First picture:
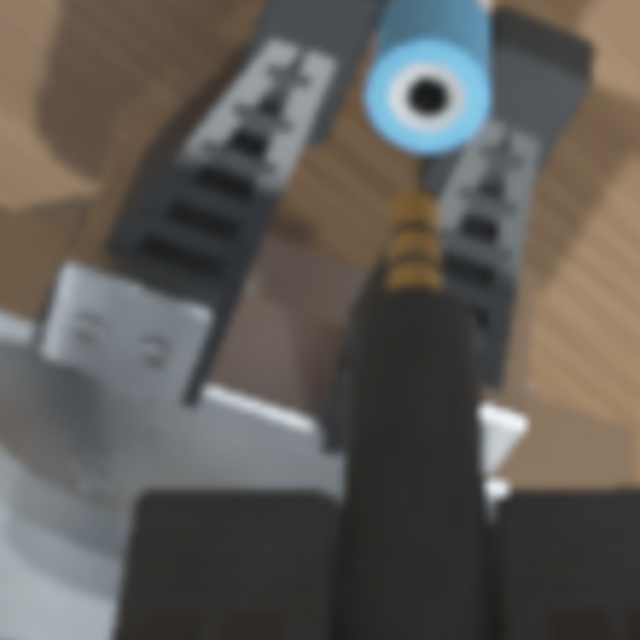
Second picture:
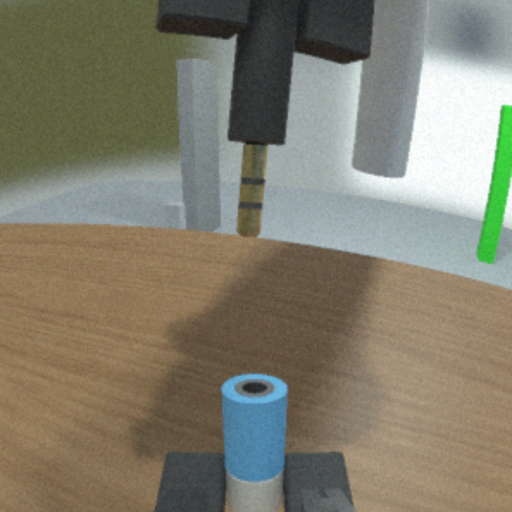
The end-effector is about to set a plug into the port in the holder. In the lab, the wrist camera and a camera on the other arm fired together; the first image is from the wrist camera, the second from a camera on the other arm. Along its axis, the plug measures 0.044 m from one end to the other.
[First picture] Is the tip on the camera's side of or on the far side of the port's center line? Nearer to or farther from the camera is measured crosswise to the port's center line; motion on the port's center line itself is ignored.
camera's side
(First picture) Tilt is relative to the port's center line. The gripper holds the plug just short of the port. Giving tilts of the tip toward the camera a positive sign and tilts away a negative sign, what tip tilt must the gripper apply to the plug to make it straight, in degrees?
-5°
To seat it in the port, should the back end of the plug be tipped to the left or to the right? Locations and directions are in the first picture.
left
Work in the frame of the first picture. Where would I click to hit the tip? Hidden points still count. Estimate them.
[413, 206]
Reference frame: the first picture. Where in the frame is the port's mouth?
[427, 97]
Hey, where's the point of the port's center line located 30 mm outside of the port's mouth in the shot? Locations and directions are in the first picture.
[407, 290]
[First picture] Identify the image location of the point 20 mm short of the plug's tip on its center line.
[414, 401]
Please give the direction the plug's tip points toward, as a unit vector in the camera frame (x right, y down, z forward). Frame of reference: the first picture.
[-0.02, -0.59, 0.80]
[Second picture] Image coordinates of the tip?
[248, 235]
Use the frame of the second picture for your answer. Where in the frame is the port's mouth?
[254, 387]
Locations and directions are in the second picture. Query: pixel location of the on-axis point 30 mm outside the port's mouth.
[254, 192]
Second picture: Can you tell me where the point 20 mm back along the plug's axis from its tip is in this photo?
[259, 102]
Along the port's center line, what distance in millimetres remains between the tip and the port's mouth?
24 mm
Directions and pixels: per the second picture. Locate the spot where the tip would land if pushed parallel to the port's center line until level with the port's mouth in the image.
[248, 380]
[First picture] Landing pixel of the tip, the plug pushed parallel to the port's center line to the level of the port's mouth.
[429, 67]
